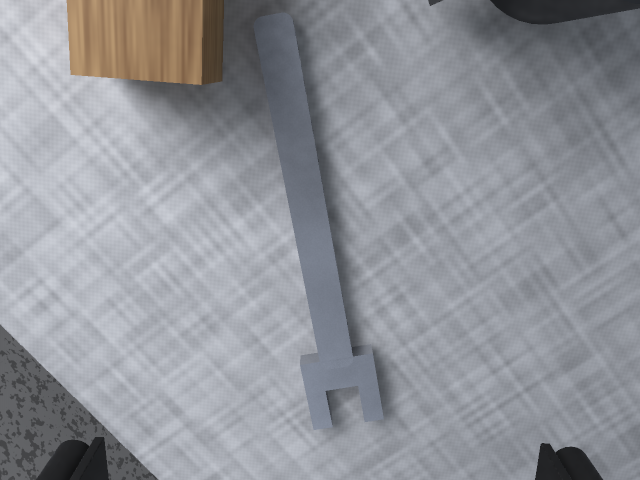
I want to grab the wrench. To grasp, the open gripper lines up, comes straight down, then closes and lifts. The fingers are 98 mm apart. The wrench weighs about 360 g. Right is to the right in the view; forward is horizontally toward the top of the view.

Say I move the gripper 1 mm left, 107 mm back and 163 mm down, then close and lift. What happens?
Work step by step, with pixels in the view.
Open fingertips: (230, 433) and (405, 435)
Their height above the table: 7 mm
Way in: clear.
The fingers overlap it by 3 mm from their tips.
Width at the pads: 10 mm
Once gripped, the pads press on it about 5° from head-on.
Weight: about 360 g
Center of mass: (317, 257), 97 mm horizontally from the middle of where it's gripped
That's more twist than the pads can resist.
Answer: It swings in the fingers, since they grip too far from its center of mass.

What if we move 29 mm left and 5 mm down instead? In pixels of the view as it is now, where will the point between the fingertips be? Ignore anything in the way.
(198, 464)
